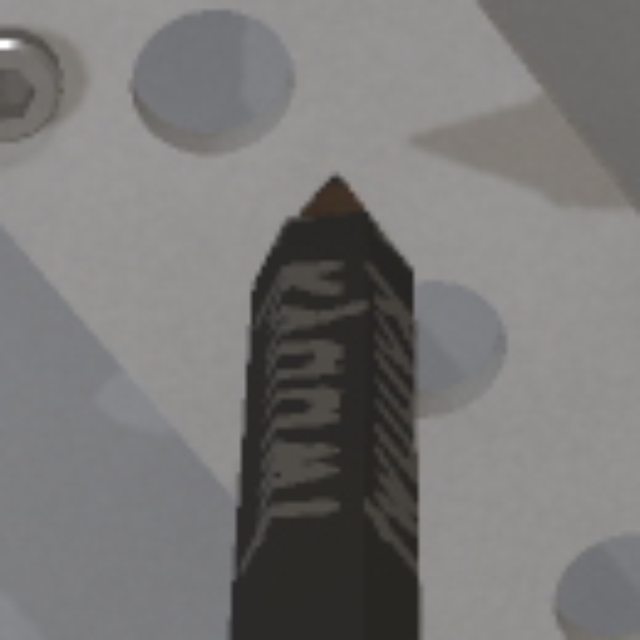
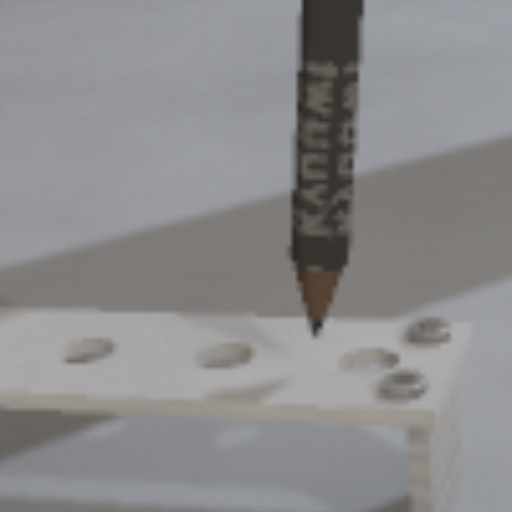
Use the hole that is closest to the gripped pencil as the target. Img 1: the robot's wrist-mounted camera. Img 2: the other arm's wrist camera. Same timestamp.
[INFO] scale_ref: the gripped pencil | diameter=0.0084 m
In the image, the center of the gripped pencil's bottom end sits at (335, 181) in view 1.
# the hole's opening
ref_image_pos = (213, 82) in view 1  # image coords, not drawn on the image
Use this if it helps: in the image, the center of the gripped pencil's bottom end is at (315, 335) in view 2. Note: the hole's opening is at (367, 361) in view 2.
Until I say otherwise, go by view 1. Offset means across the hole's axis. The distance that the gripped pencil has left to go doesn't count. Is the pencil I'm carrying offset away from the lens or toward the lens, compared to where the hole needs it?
It's offset away from the lens.

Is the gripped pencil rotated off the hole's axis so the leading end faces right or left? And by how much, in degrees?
right, 5.7 degrees

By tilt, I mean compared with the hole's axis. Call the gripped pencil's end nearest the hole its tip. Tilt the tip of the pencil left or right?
Left

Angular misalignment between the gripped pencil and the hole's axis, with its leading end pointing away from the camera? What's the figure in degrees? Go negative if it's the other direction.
4.3

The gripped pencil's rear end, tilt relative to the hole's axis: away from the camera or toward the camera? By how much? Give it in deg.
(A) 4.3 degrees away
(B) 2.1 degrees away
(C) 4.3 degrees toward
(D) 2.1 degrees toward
C
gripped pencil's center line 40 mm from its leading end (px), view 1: (325, 586)
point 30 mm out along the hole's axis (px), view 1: (255, 381)
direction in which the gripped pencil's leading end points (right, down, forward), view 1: [-0.01, -0.30, 0.95]
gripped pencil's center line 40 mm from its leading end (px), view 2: (329, 59)
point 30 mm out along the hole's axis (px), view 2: (353, 162)
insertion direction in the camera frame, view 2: [0.06, 0.93, 0.36]
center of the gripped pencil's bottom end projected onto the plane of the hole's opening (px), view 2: (318, 369)
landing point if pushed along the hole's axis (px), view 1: (326, 134)

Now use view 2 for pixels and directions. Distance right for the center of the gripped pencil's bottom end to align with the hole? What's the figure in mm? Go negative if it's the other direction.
7

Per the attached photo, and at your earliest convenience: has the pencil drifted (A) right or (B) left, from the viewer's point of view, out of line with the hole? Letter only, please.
B

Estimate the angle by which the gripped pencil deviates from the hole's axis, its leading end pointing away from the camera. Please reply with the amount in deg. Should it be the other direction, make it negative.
-1.4
